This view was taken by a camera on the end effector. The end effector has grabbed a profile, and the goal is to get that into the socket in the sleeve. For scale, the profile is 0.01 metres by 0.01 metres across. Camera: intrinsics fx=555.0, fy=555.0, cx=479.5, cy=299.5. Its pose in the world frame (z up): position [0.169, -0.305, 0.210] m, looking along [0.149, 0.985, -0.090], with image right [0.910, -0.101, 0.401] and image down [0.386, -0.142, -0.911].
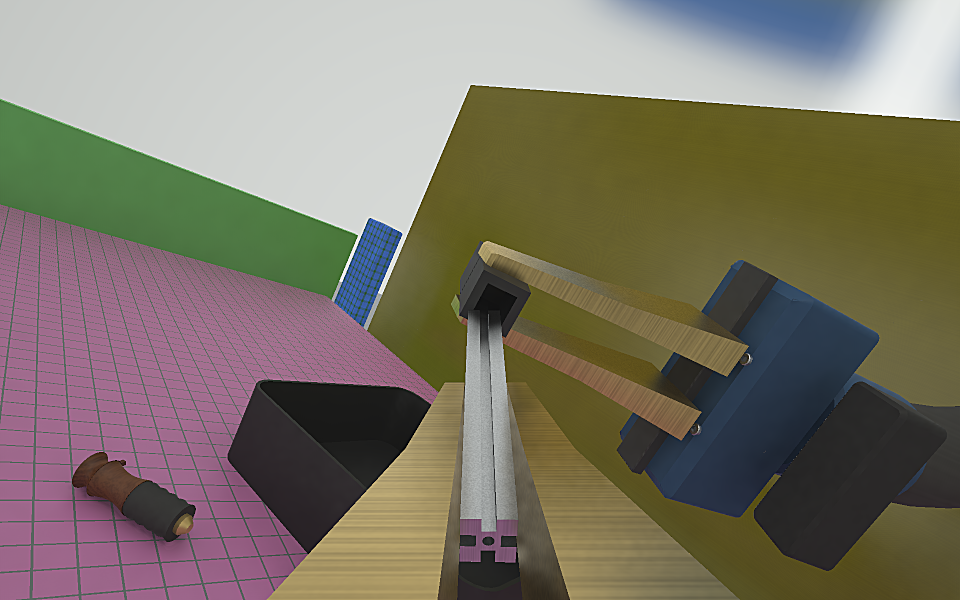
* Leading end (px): (483, 324)
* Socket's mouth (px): (494, 304)
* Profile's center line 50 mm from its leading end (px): (485, 416)
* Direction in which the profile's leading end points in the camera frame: [0.00, -0.40, 0.92]
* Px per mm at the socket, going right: 3.2
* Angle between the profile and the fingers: 15.0°
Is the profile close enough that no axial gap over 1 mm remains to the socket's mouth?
Yes
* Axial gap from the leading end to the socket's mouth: 0.7 mm
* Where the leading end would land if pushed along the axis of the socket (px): (483, 323)
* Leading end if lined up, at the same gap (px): (495, 305)
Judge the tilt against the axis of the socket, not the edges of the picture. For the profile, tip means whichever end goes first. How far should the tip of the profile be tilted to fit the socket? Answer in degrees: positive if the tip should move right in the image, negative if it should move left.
-1.8°
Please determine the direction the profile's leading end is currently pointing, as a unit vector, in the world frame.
[-0.02, 0.96, 0.28]
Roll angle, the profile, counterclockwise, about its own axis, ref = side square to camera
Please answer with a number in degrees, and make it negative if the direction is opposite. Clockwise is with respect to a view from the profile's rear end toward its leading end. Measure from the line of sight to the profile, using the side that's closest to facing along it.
-2.7
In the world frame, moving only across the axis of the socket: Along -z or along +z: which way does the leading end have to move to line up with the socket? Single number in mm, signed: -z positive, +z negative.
-7.3
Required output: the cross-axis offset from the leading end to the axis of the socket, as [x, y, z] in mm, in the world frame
[0.6, -1.4, 7.3]
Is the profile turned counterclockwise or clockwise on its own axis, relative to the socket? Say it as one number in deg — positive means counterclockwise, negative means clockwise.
+26.2
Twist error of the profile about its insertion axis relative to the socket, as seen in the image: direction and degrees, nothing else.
counterclockwise 26.2°
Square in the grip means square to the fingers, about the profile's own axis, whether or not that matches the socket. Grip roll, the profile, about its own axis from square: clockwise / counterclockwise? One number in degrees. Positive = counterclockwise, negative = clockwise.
-1.2
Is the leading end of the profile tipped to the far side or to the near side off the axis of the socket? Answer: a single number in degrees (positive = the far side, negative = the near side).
-5.1
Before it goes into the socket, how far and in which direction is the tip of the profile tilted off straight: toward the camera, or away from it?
5.1° toward the camera
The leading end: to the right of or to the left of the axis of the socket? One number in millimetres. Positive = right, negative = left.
-4.4
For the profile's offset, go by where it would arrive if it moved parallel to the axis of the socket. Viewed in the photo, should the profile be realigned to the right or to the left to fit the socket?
Right
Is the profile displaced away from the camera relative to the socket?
Yes
